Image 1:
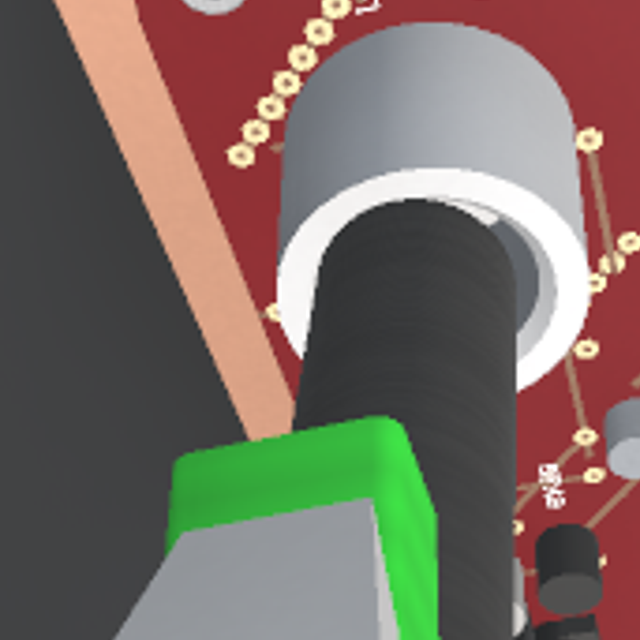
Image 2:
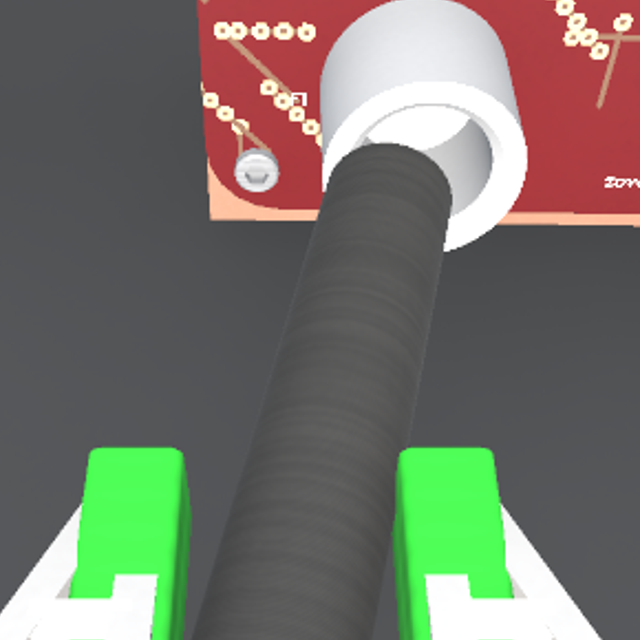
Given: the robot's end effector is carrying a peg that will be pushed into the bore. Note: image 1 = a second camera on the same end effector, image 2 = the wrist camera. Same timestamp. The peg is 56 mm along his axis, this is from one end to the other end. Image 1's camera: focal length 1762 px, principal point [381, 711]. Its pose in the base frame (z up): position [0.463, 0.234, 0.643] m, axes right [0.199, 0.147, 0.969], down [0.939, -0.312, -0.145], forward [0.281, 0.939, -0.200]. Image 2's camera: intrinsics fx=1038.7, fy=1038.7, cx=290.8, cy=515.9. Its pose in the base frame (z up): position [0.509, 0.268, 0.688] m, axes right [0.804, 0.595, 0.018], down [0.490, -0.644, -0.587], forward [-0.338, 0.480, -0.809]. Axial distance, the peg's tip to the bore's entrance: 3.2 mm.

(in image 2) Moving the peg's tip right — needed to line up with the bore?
Yes
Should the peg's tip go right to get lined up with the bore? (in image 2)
Yes
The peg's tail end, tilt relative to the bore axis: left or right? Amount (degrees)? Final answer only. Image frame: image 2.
12° left
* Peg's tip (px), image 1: [416, 291]
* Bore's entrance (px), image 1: [432, 298]
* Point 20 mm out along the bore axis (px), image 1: [439, 548]
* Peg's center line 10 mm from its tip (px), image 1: [407, 385]
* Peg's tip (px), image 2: [388, 198]
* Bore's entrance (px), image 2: [423, 175]
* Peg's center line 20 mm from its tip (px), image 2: [351, 351]
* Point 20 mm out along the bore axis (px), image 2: [442, 325]
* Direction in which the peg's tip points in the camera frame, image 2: [0.20, -0.80, 0.57]
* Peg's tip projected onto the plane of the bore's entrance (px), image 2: [386, 177]
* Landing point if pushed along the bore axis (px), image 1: [415, 256]
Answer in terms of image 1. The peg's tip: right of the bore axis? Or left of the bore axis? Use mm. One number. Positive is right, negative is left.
-1.0
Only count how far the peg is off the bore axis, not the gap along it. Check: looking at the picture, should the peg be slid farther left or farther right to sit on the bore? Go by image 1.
Farther right
